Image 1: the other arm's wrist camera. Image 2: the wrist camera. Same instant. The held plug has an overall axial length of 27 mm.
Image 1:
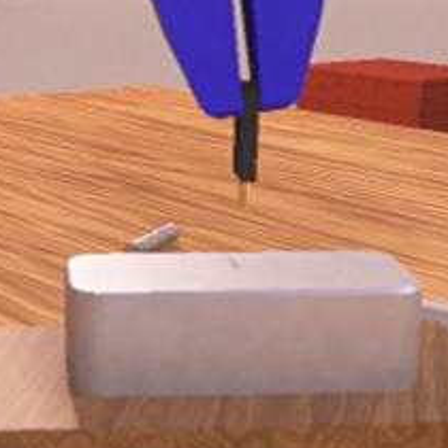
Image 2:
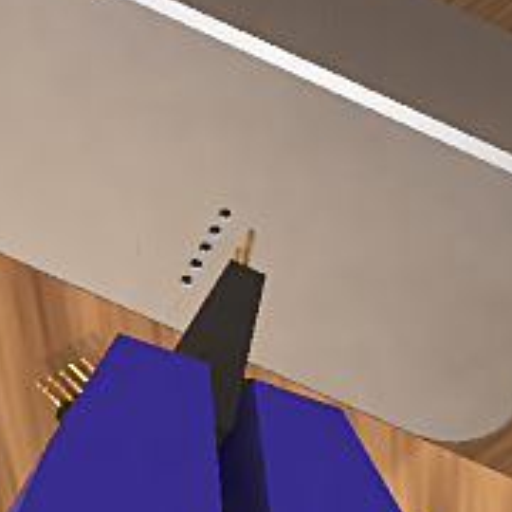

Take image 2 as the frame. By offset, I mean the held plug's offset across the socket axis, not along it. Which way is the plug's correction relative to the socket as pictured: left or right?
Left

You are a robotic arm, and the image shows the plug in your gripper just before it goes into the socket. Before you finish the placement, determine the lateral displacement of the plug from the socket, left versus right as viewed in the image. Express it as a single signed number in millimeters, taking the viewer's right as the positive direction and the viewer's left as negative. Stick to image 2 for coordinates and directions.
+2.7 mm

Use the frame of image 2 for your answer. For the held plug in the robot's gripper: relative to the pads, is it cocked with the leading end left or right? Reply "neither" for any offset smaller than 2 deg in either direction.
right

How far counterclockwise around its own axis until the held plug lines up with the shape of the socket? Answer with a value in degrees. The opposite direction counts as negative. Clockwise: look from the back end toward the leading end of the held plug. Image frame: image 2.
1

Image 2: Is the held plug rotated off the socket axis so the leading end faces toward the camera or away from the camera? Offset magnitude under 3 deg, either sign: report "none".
none

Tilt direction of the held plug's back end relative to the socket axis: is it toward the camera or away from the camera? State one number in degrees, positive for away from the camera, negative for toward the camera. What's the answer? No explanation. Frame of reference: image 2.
0

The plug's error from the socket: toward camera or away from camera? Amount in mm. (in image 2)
Toward camera, 10.7 mm.

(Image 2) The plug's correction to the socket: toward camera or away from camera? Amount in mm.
Away from camera, 10.7 mm.
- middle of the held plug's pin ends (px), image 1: (242, 206)
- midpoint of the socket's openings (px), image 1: (233, 264)
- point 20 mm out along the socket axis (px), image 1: (236, 180)
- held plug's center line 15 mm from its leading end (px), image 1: (245, 139)
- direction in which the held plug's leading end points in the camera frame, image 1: [0.01, 0.94, 0.33]
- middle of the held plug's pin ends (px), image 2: (227, 270)
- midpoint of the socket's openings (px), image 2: (205, 248)
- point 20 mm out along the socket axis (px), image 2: (173, 371)
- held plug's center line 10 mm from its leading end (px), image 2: (211, 337)
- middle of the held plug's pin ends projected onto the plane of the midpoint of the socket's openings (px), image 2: (250, 174)
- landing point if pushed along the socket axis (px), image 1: (240, 275)
